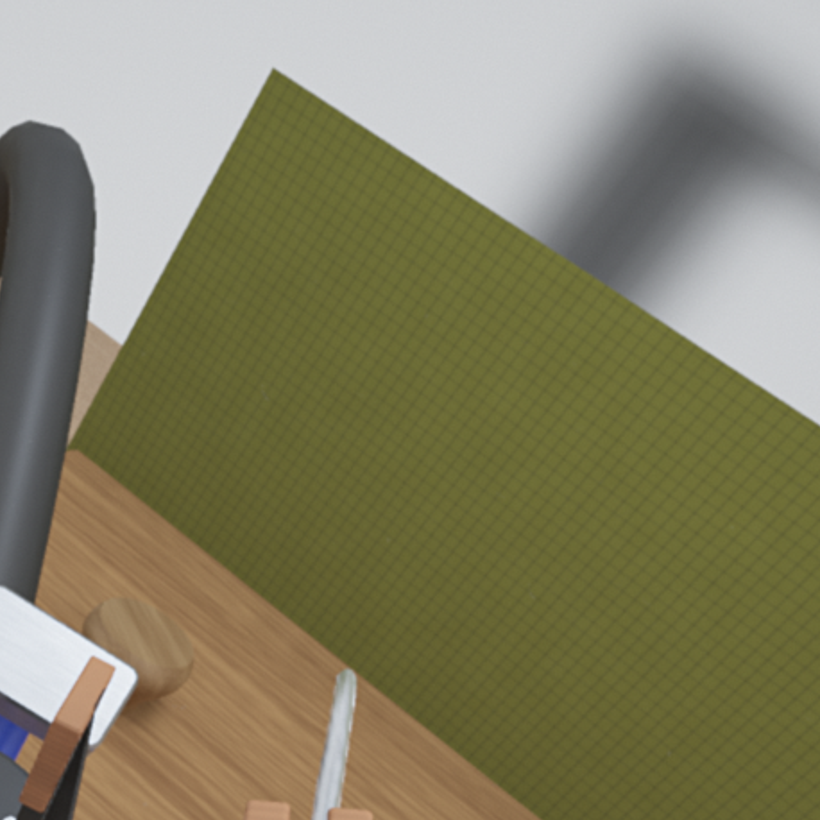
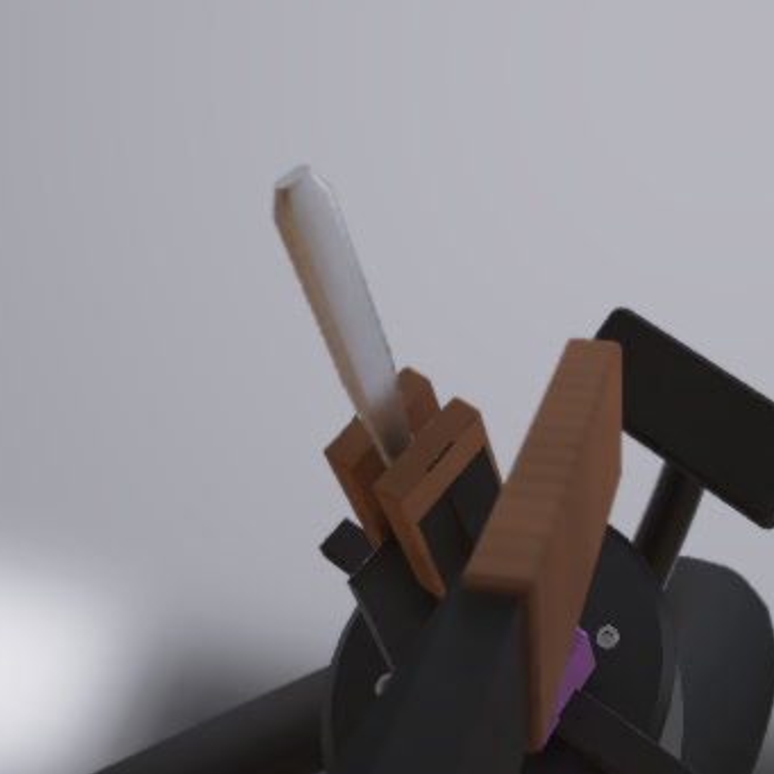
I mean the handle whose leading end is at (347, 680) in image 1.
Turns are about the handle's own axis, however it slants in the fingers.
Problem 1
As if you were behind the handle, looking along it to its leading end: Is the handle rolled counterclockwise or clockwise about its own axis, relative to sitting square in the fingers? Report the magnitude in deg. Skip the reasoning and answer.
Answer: 0°
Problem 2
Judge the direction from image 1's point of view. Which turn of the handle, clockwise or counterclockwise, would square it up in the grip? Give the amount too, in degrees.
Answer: 0°
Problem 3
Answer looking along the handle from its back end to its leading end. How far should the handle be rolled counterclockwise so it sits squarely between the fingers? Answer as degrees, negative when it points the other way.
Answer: 0
